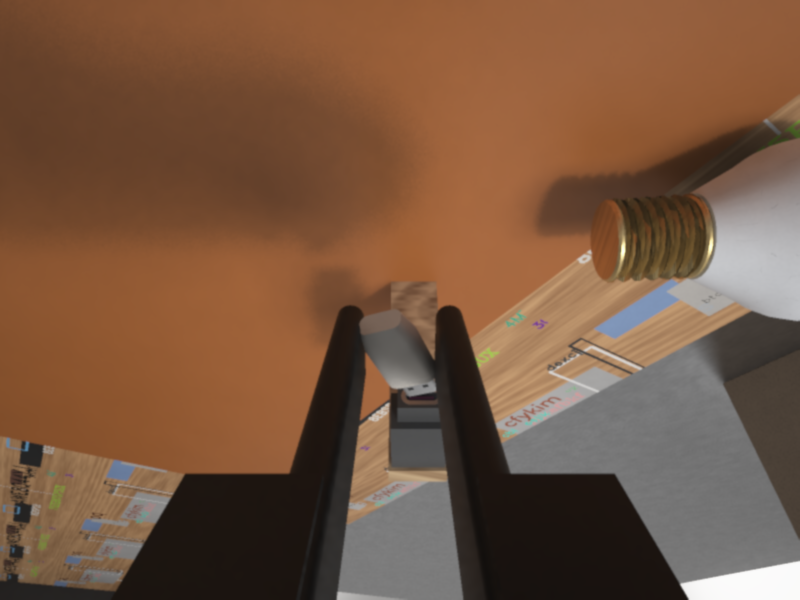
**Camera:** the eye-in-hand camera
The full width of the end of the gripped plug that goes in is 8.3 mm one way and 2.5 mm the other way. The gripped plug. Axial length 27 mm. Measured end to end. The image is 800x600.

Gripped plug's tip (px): (422, 390)
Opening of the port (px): (421, 396)
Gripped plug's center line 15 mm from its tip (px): (400, 355)
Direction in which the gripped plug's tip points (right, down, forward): [0.35, 0.64, 0.68]
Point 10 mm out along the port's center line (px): (423, 376)
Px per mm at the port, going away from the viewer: 3.4
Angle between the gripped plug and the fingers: 66 degrees
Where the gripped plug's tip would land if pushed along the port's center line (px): (421, 411)
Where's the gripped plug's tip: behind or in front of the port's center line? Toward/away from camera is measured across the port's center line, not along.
In front
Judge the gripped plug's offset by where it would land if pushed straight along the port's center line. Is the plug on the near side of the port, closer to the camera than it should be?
Yes
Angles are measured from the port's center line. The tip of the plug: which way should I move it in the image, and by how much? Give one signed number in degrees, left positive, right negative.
21°
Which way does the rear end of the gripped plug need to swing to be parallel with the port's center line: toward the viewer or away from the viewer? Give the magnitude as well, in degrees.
Toward, 1 degree
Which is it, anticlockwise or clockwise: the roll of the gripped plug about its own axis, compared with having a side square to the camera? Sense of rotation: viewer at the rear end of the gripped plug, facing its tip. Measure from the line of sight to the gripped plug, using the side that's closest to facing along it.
Clockwise
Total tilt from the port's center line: 21 degrees
